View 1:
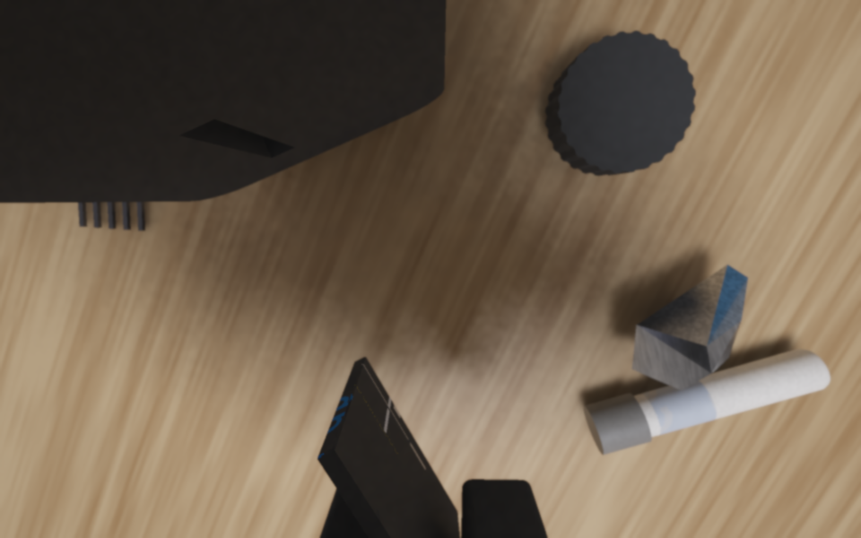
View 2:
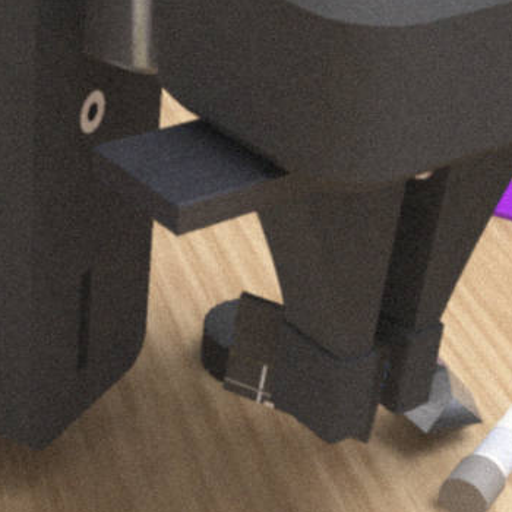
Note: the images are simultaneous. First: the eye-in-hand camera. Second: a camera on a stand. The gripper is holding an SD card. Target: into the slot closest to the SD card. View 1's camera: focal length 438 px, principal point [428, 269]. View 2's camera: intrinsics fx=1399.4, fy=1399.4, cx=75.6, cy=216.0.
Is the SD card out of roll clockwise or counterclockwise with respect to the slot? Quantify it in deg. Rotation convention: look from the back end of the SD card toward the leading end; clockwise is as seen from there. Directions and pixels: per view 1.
1° clockwise
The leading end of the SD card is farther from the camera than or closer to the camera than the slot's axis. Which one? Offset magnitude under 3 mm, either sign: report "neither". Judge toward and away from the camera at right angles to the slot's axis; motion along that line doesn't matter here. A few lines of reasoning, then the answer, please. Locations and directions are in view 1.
View 1: leading end at [345, 396], slot at [249, 142]
View 2: leading end at [232, 340], slot at [84, 321]
Let g be the gap along the axis, d the offset away from view 1's camera, and s the offset to the right in view 1
s ≈ -2.5 mm
In view 1 it looks 32.5 mm out along the axis: 0.97 g + 0.26 d = 32.5
In view 2 it looks -7.4 mm across the axis (down is positive): 0.95 d - 0.31 s = -7.4
Solving: g = 35.8 mm, d = -8.6 mm
Answer: closer
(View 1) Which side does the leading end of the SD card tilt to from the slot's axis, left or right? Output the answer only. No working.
left
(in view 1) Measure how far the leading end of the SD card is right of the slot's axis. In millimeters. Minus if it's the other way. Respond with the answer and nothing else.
-2.5
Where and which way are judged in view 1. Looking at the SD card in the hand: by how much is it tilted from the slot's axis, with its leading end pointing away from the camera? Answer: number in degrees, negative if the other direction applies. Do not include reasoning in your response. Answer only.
-1
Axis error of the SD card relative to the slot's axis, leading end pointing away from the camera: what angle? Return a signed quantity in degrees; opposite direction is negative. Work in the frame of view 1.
-1
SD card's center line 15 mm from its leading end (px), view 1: [401, 485]
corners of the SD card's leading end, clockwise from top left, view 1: [353, 361], [365, 355], [333, 448], [316, 457]
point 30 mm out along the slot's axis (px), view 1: [338, 336]
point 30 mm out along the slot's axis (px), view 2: [203, 367]
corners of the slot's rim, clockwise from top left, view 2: [80, 275], [91, 266], [87, 364], [76, 374]
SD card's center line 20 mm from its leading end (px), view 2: [323, 373]
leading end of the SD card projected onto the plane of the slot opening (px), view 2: [87, 286]
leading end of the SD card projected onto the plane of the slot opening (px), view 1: [221, 131]
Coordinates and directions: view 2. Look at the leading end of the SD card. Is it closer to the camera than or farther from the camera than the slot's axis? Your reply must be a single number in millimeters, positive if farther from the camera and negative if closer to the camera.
-4.9
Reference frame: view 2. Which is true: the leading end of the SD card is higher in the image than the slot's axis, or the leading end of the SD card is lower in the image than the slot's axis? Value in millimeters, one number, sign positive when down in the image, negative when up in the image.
-7.4
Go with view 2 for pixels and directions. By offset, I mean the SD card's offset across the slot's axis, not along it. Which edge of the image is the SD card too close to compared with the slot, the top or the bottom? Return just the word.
top
